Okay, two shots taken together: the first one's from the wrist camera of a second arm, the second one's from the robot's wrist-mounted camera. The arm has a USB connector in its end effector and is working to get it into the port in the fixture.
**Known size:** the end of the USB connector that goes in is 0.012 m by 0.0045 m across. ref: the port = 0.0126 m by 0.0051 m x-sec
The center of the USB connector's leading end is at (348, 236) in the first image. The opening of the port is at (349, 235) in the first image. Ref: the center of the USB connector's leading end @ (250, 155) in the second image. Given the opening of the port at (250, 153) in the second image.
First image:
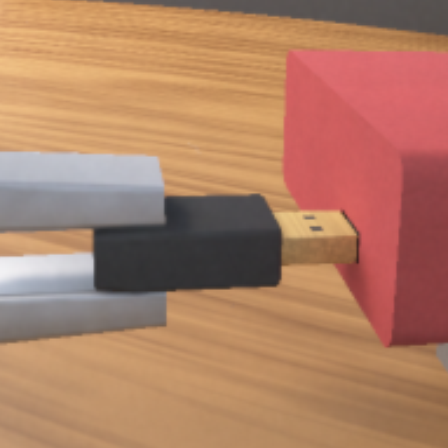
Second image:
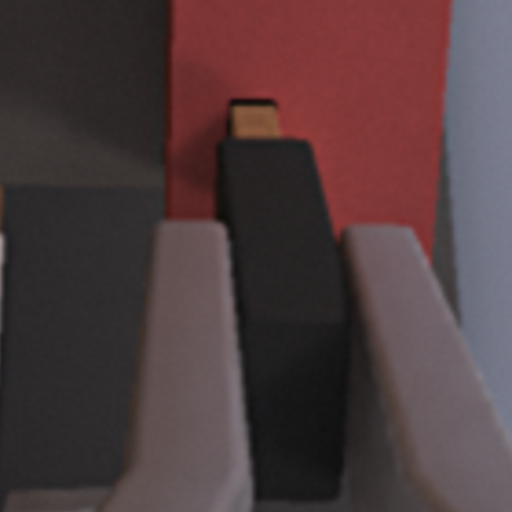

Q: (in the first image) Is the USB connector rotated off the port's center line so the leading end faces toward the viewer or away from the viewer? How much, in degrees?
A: 1° away
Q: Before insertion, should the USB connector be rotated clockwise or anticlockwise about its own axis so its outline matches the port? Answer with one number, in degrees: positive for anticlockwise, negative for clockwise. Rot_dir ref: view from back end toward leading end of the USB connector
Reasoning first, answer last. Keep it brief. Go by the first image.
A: Across its leading end, its midline runs from (347, 249) to (349, 222)
Matched to the port, that would run from (347, 249) to (349, 222)
So it's rolled about 0°
=> 0
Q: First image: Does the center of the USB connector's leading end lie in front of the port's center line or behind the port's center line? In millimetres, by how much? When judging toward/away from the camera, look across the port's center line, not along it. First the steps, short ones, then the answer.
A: The first image: leading end at (348, 236), port at (349, 235)
The second image: leading end at (250, 155), port at (250, 153)
Let g be the gap along the axis, d the offset away from the first image's camera, and s the offset downward in the first image
s ≈ 0.1 mm
In the first image it looks 0.2 mm out along the axis: 0.97 g + 0.24 d = 0.2
In the second image it looks 0.3 mm out along the axis: 0.49 g - 0.86 d + 0.16 s = 0.3
Solving: g = 0.3 mm, d = -0.2 mm
=> 0.2 mm in front
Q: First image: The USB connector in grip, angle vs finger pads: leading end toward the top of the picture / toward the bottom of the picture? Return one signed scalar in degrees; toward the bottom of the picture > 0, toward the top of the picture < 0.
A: 0
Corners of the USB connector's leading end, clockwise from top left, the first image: (340, 210), (358, 235), (357, 263), (338, 236)
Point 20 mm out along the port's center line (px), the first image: (220, 240)
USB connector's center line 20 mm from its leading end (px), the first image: (218, 240)
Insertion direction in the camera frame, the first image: [0.97, -0.04, 0.23]
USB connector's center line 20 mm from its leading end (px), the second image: (268, 268)
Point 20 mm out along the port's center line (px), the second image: (267, 263)
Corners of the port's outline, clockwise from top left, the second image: (228, 98), (277, 99), (272, 206), (224, 205)
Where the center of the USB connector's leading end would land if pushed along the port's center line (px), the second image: (250, 154)
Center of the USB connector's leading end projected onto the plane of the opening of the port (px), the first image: (349, 235)
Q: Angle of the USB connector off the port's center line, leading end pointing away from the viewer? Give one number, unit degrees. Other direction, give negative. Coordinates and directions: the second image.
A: -1
